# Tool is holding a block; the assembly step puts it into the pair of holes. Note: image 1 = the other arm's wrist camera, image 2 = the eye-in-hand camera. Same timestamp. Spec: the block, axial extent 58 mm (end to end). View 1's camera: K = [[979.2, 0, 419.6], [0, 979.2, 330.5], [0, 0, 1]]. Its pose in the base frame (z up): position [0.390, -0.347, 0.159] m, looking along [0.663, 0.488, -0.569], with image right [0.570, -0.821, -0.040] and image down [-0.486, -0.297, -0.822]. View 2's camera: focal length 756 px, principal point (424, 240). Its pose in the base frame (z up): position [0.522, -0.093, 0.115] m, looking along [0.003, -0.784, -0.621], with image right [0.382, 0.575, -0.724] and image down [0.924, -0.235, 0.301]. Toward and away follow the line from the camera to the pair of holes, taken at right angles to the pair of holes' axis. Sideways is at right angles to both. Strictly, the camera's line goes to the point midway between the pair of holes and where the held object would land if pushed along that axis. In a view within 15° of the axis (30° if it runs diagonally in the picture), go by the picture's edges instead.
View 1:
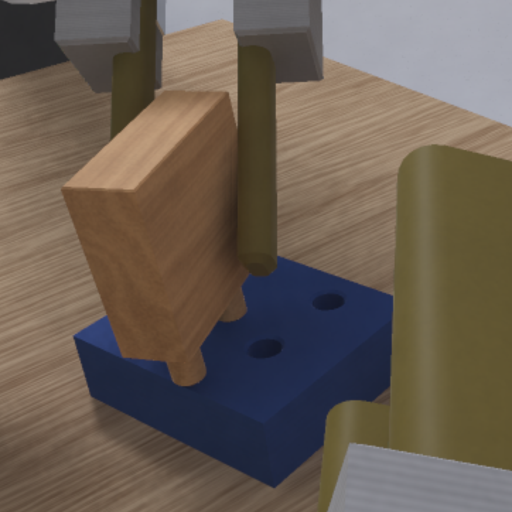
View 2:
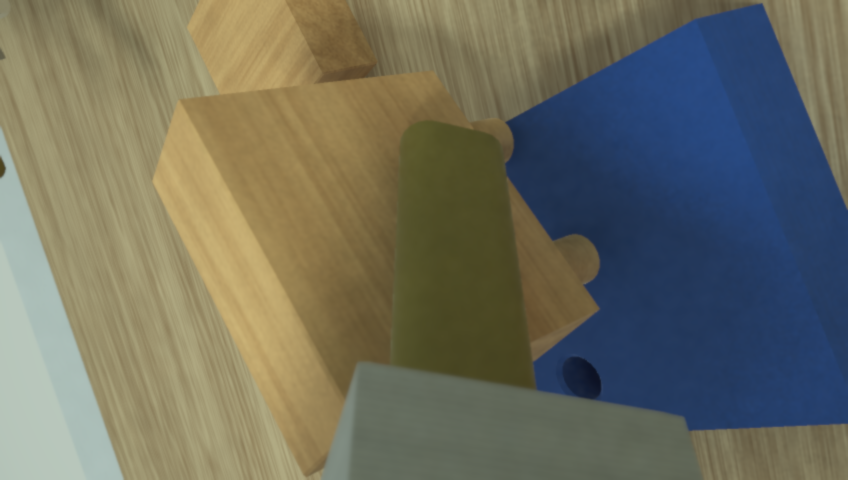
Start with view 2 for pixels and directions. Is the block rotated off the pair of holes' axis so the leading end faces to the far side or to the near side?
Far side

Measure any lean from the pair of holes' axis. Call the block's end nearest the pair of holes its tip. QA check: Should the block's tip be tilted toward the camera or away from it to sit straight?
The tip should be tilted 2° toward the camera.

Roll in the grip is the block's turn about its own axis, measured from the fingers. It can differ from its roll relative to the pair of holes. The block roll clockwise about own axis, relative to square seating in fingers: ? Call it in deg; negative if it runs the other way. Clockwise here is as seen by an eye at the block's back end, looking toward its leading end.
15

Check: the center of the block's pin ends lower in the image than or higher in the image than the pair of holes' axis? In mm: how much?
20 mm higher

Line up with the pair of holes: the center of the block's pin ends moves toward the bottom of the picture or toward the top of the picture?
Down

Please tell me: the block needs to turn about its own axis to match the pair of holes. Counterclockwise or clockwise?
Clockwise

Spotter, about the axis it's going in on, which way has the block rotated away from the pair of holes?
Counterclockwise

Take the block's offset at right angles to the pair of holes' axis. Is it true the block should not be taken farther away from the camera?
No

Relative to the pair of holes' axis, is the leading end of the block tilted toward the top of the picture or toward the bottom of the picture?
Down

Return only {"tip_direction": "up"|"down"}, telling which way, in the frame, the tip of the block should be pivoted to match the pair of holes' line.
{"tip_direction": "up"}
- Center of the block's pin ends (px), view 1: (211, 344)
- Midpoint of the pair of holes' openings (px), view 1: (297, 322)
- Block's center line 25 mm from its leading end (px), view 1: (187, 262)
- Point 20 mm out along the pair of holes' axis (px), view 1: (288, 257)
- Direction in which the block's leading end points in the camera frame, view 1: [0.10, 0.79, 0.60]
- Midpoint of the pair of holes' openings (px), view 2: (552, 316)
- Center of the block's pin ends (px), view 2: (538, 197)
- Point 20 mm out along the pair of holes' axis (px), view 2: (479, 359)
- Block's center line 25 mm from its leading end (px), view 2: (433, 229)
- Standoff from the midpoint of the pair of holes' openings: 2 mm
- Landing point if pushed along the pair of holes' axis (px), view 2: (546, 194)
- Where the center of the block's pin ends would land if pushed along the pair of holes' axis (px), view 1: (212, 351)

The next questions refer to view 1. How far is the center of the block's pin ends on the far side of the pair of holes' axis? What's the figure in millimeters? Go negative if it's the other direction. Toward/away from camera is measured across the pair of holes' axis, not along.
-7

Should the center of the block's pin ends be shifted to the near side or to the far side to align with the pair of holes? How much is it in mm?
7 mm to the far side
